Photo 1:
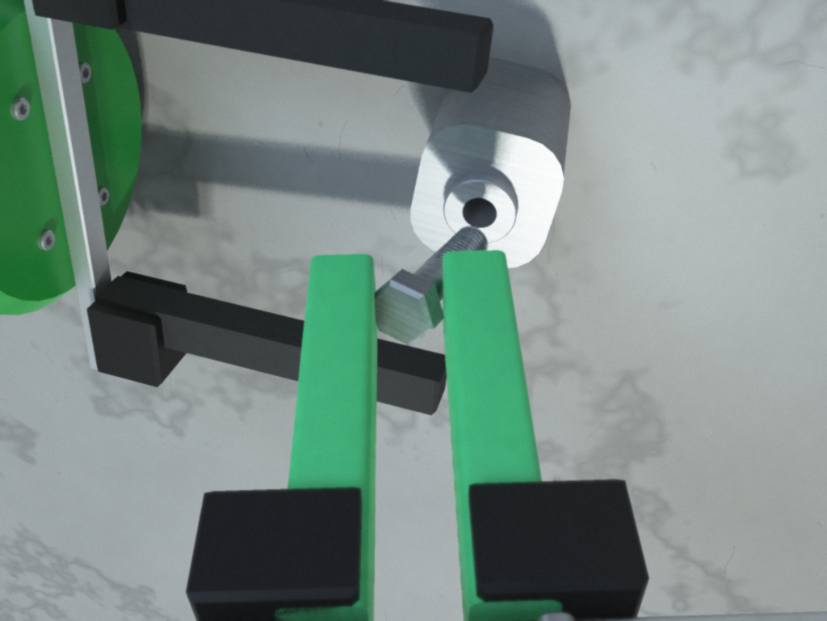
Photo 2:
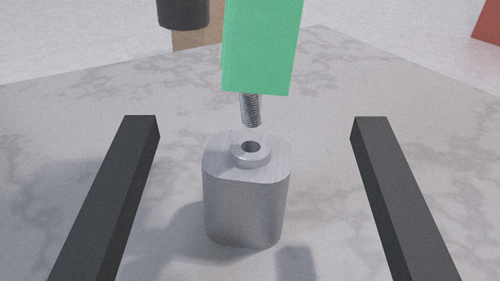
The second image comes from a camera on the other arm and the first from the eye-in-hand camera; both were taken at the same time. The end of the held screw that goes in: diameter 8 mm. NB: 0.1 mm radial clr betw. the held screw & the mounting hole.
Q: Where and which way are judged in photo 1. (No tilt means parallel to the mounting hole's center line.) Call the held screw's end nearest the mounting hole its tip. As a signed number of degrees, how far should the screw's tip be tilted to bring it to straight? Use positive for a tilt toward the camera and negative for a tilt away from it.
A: +4°

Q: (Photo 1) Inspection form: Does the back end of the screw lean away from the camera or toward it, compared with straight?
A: The back end leans 4° toward the camera.

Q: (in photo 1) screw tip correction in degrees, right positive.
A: -17

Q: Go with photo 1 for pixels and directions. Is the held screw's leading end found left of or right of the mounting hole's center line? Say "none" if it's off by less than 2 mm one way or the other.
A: none
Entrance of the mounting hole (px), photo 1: (479,213)
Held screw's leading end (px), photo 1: (472,241)
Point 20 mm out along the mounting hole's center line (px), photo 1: (467,261)
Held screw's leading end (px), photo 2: (252,121)
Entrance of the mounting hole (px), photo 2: (250,146)
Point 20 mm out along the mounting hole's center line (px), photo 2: (253,103)
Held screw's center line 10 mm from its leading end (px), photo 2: (250,102)
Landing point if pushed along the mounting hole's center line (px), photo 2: (250,146)
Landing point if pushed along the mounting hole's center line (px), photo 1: (479,213)
